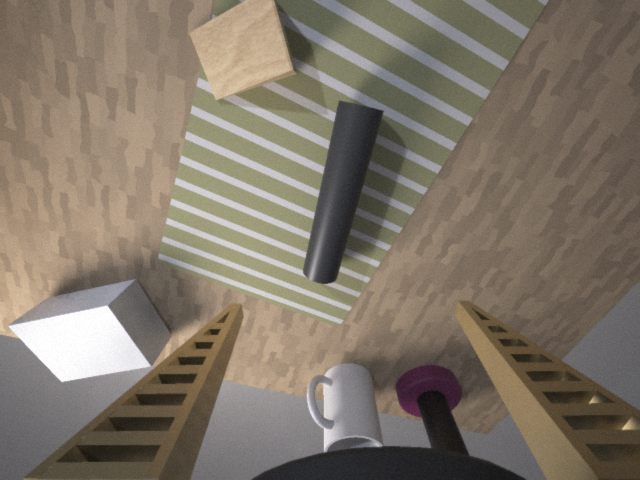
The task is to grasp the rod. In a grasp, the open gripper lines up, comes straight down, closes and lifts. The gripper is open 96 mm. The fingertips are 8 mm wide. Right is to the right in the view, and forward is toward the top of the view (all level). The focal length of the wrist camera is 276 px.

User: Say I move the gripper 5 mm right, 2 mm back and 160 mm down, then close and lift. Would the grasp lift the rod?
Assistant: Yes.

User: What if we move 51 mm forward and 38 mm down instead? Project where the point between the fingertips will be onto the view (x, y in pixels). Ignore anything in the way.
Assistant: (347, 175)

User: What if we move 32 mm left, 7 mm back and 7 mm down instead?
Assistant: (280, 310)
